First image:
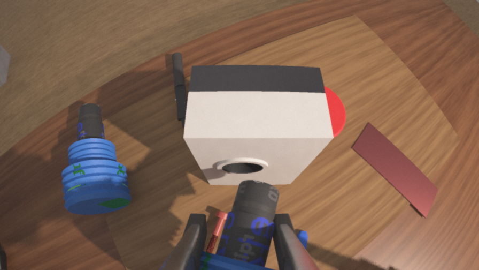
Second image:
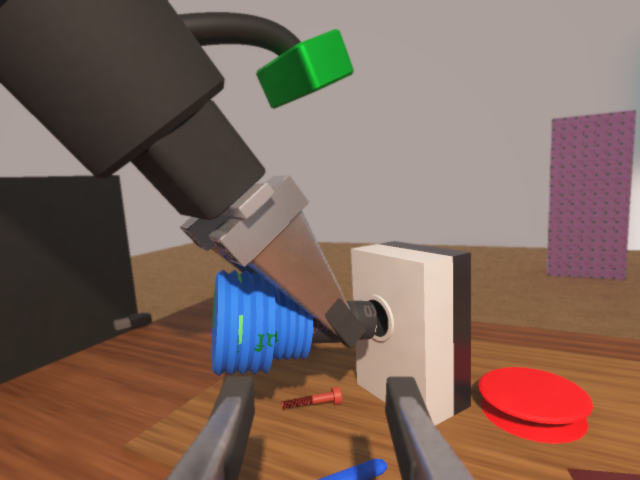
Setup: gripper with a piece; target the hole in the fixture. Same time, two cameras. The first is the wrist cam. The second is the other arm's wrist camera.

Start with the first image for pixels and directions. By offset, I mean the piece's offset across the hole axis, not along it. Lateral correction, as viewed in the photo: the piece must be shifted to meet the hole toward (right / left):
Left

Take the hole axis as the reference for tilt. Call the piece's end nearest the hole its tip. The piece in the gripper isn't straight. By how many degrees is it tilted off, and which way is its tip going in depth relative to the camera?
9.8°, tip away from the camera

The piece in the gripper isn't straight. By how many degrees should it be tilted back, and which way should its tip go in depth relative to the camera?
9.8°, tip toward the camera

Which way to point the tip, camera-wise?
Toward the camera.

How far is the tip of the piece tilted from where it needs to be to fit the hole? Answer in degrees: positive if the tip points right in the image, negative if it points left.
+14.8°

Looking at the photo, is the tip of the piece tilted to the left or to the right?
To the right.

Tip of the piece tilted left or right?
Right

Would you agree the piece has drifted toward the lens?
Yes

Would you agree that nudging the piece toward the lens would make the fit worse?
Yes

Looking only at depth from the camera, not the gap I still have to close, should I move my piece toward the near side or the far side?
Toward the far side.
